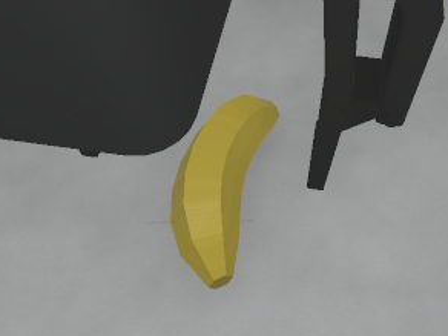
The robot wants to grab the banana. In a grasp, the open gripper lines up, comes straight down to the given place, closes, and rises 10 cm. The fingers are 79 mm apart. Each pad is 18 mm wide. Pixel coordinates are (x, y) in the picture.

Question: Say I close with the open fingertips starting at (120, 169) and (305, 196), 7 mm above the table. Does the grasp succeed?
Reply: Yes
